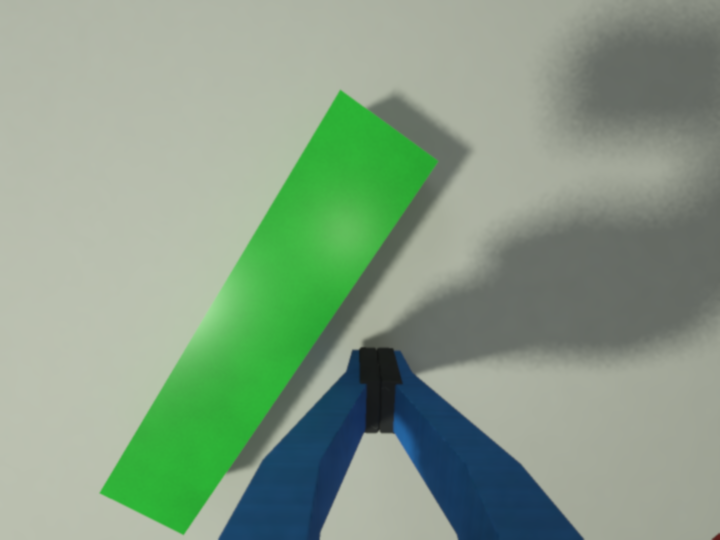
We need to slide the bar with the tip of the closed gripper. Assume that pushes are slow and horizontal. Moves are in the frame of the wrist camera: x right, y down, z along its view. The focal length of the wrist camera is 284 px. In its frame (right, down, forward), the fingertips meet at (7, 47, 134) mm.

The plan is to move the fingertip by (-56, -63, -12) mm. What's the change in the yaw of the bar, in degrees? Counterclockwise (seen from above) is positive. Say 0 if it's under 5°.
37
